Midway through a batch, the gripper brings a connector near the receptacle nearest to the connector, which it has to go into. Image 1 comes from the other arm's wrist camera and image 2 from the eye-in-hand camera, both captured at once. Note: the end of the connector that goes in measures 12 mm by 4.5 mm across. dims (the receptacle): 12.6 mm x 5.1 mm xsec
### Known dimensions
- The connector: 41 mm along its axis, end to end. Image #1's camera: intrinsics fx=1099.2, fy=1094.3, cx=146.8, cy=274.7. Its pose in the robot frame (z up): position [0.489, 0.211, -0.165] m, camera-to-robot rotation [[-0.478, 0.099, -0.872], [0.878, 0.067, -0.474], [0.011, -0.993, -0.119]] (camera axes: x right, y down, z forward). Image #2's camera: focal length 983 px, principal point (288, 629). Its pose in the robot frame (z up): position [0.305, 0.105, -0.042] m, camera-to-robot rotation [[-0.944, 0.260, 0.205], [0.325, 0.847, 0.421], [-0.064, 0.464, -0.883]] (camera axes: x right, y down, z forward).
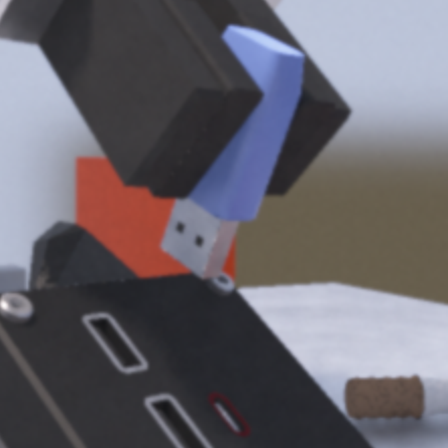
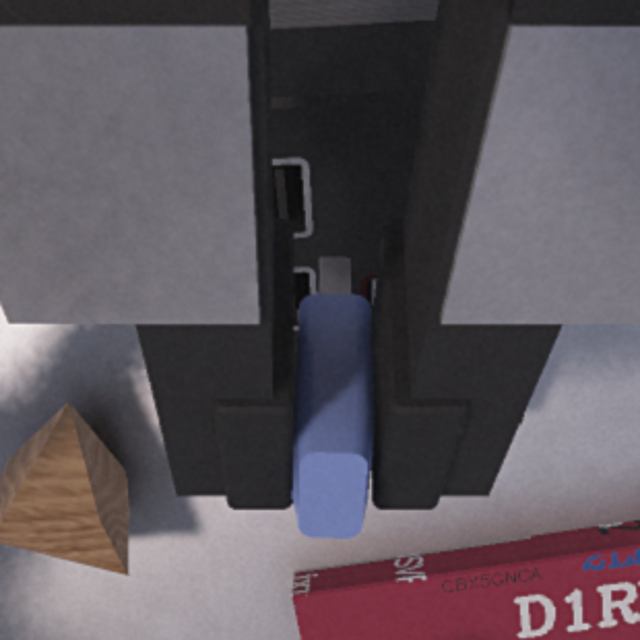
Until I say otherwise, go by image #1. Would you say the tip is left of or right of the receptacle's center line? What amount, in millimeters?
3.8 mm right
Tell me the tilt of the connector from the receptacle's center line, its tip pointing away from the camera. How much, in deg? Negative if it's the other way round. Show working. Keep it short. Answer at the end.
If it were straight, the connector would be seen about 60° from end-on
It's seen about 69° from end-on
Its rear end leans 69 - 60 = 9° away from the camera, so its tip points towards the camera
=> -9
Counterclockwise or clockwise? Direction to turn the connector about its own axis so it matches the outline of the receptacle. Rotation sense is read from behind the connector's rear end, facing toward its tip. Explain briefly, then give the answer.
Across its tip, its midline runs from (168, 247) to (210, 278)
Matched to the receptacle, that would run from (166, 247) to (212, 278)
So it's rolled about 4° clockwise
=> counterclockwise
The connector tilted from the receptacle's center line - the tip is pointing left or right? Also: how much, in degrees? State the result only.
12° right
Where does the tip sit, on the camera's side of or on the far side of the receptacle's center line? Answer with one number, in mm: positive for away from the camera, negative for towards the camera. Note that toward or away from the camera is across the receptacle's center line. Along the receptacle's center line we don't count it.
5.9
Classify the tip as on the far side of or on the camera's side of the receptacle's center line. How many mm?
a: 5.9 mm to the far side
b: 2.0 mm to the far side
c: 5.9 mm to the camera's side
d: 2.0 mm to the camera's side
a
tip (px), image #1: (189, 262)
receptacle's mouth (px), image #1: (115, 342)
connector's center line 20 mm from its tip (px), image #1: (224, 159)
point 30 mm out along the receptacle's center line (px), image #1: (190, 218)
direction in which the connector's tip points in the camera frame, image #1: [-0.29, 0.88, 0.38]
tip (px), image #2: (333, 296)
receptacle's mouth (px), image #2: (287, 199)
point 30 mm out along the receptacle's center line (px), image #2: (281, 360)
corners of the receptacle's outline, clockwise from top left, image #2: (266, 164), (301, 163), (306, 232), (273, 233)
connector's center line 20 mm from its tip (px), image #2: (332, 383)
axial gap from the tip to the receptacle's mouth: 19.0 mm
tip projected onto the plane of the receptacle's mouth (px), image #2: (334, 197)
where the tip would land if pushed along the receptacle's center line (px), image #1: (142, 337)
